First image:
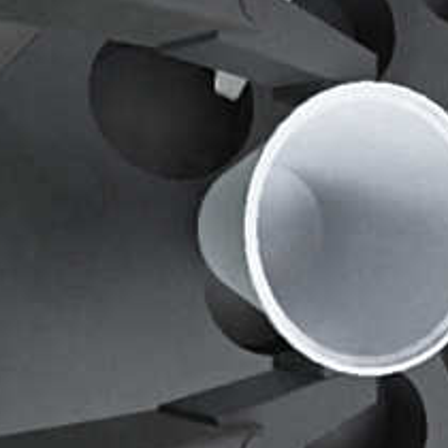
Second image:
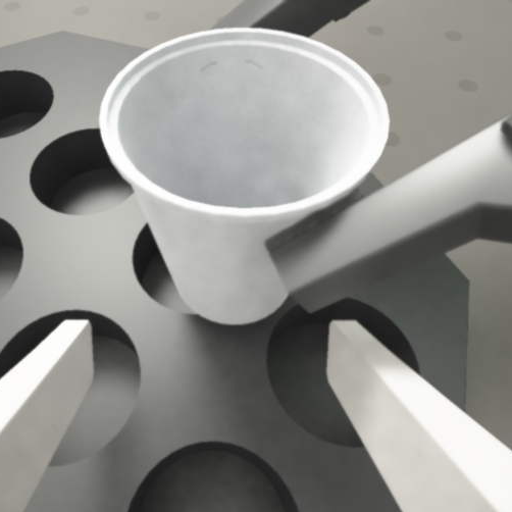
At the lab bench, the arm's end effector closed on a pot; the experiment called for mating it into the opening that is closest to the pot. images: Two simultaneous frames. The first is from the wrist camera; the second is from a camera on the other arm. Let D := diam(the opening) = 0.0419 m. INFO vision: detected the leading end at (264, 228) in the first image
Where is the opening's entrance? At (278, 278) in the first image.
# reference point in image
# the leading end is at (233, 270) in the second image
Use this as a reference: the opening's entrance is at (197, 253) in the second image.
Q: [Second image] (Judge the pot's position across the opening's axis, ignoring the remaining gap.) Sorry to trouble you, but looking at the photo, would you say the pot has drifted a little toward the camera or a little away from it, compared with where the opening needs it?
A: toward
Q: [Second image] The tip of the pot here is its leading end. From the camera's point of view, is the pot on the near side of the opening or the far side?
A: The near side.
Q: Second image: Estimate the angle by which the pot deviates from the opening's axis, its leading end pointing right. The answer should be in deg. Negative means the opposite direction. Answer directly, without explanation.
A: 1
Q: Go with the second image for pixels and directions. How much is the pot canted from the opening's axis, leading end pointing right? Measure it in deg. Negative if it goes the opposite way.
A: 1
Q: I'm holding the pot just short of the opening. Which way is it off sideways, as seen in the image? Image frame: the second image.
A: Right.
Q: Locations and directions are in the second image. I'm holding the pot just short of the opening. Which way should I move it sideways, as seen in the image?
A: Left.
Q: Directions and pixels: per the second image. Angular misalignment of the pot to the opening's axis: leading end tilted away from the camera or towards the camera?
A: towards
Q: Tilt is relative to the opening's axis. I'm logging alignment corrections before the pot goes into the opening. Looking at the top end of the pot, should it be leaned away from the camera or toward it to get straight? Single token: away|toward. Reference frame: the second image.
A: toward
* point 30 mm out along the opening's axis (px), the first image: (329, 280)
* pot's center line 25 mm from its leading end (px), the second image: (236, 215)
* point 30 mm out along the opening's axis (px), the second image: (194, 193)
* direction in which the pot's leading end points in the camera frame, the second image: [0.03, 0.55, 0.84]
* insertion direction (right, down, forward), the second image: [0.01, 0.51, 0.86]
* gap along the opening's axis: 8 mm
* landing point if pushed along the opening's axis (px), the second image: (231, 282)
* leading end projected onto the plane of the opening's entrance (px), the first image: (254, 229)
